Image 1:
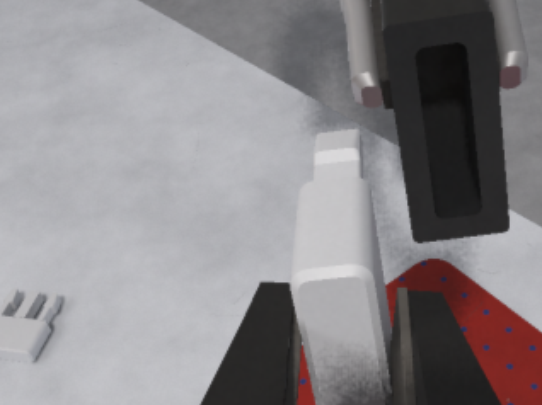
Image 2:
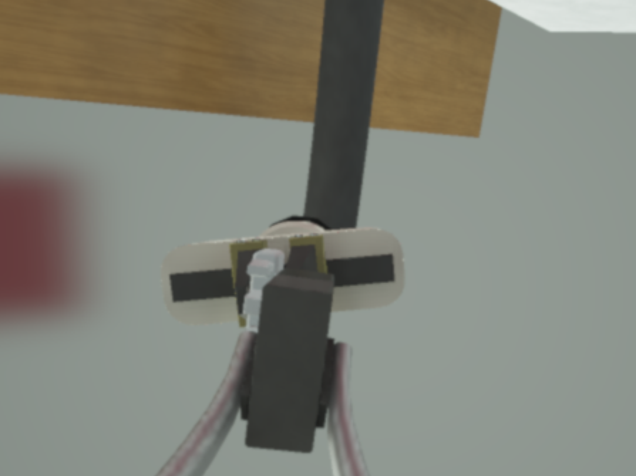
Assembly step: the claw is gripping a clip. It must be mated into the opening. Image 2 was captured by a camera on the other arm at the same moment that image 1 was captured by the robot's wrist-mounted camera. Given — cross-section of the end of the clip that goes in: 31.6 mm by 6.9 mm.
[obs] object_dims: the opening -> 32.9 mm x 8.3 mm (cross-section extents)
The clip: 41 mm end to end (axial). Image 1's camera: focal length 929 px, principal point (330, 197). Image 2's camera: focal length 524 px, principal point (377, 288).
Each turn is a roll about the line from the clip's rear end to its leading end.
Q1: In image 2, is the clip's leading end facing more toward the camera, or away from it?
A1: Toward

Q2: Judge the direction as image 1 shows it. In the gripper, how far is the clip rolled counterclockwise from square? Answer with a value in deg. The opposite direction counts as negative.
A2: 12.0
